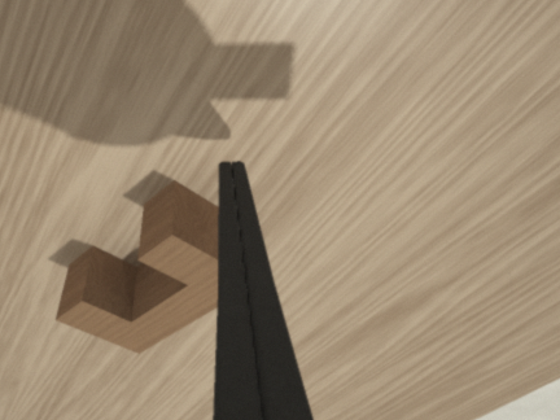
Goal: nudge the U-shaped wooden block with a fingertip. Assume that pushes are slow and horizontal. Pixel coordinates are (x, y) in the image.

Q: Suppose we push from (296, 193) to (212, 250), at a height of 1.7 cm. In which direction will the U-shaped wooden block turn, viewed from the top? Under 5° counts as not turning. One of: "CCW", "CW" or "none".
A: none
